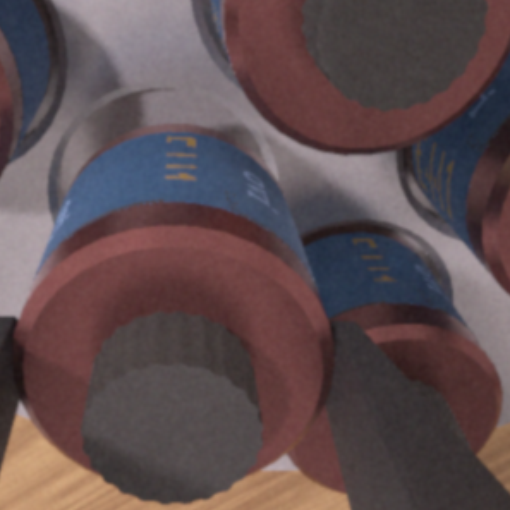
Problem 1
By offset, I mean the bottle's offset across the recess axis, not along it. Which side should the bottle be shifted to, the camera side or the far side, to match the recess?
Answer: The far side, 2.3 mm.
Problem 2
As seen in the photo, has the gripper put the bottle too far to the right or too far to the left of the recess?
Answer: It has put it too far to the right.
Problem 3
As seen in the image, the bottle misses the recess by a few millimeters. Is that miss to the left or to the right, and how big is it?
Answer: To the right, 2.4 mm
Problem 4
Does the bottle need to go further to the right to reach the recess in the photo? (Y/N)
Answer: N
